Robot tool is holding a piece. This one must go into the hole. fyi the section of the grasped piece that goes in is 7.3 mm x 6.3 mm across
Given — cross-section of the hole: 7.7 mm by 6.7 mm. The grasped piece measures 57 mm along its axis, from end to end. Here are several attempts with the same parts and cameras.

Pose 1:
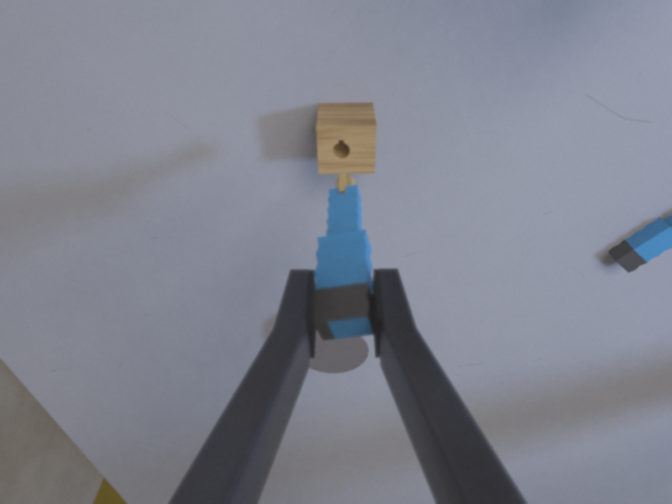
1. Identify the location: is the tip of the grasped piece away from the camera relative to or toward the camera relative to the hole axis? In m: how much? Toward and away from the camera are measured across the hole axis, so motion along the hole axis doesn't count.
0.0025 m toward
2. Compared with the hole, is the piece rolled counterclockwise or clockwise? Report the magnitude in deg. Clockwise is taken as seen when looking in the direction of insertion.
13 degrees counterclockwise
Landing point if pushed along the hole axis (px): (344, 144)

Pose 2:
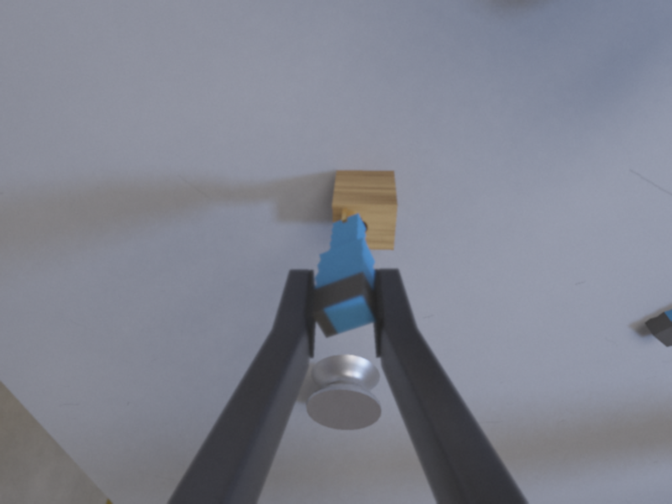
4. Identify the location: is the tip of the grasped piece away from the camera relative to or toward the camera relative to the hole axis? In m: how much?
0.0046 m toward
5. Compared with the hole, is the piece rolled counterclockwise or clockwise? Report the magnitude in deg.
25 degrees counterclockwise
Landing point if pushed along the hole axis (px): (349, 216)

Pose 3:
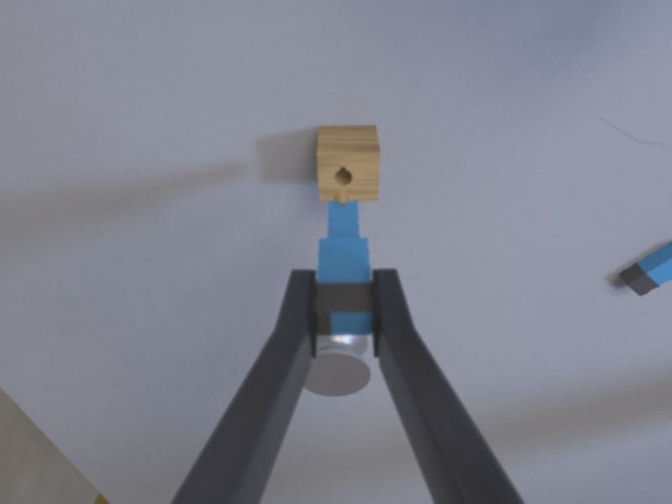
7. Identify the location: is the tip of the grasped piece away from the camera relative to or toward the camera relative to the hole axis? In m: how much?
0.0000 m
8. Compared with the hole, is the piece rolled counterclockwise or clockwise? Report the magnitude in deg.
0 degrees
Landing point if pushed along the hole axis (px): (342, 178)

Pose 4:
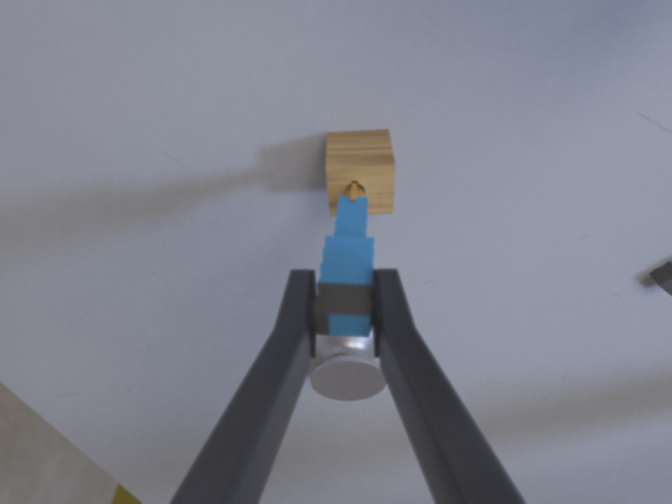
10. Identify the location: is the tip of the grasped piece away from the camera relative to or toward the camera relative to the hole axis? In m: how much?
0.0001 m away
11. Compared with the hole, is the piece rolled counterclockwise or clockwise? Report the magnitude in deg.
2 degrees clockwise
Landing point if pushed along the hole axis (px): (354, 192)

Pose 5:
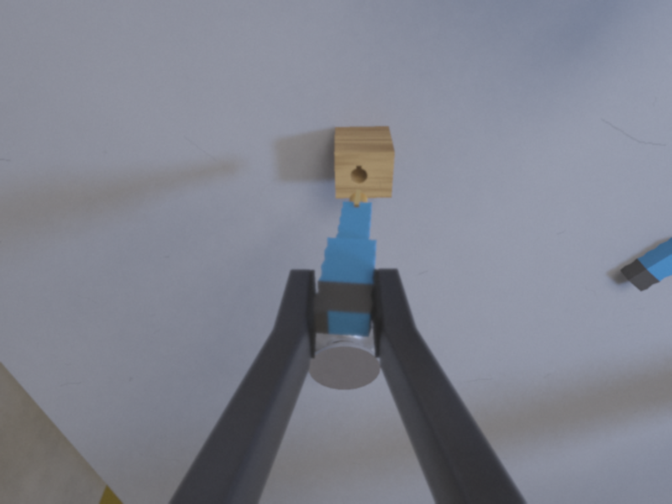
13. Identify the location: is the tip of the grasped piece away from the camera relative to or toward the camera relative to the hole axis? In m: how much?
0.0031 m toward
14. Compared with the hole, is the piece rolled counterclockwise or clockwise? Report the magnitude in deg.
0 degrees
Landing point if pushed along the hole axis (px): (356, 169)

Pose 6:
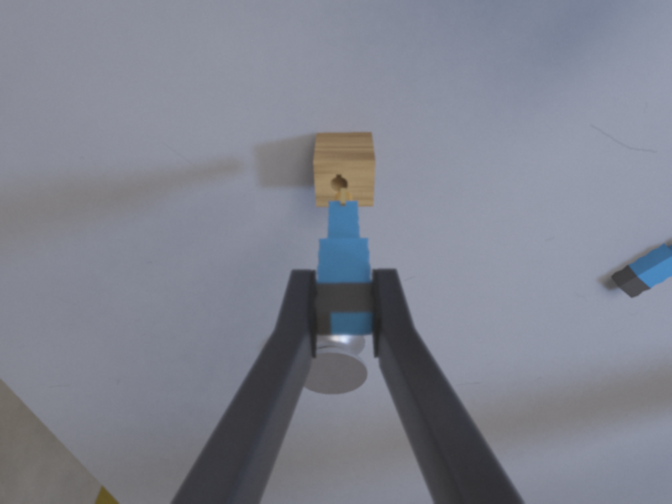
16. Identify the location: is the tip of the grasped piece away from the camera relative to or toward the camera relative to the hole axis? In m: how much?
0.0042 m toward
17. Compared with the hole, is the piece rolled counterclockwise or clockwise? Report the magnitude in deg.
0 degrees
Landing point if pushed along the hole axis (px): (343, 175)

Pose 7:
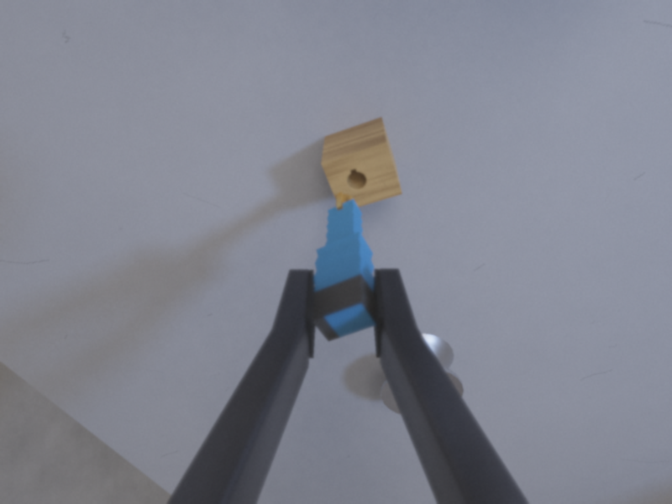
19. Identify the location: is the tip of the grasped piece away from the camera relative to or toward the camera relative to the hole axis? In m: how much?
0.0063 m away
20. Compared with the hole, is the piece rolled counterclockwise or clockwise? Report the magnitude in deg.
8 degrees counterclockwise
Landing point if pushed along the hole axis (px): (344, 197)

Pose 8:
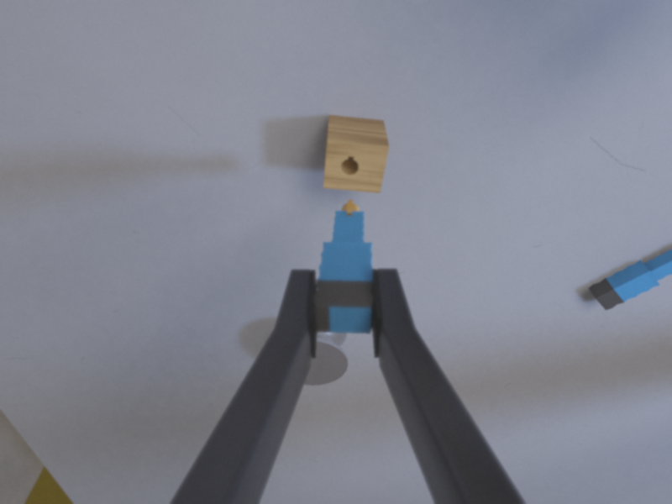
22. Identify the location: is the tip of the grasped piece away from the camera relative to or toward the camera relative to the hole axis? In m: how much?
0.0060 m away
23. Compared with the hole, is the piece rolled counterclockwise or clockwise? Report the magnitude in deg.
7 degrees counterclockwise
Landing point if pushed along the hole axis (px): (349, 181)
